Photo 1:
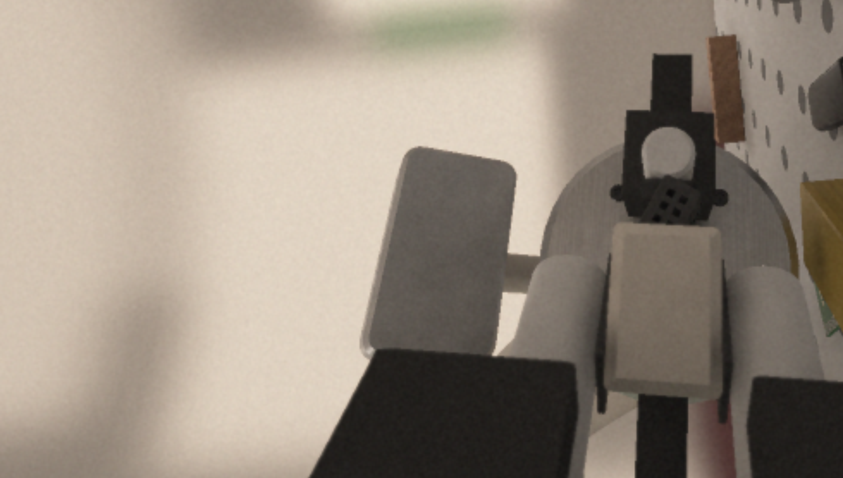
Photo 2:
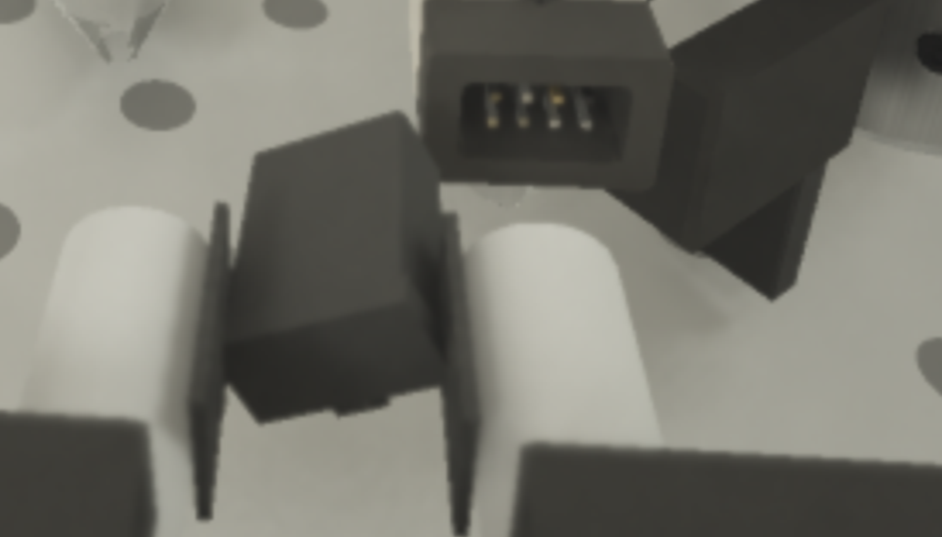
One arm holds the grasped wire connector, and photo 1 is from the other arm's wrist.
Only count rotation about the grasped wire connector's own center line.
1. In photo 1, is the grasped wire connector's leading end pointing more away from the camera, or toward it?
toward
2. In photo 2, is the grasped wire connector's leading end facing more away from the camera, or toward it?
away
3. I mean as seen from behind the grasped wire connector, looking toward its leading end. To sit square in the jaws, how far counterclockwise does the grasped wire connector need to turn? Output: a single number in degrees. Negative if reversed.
-27
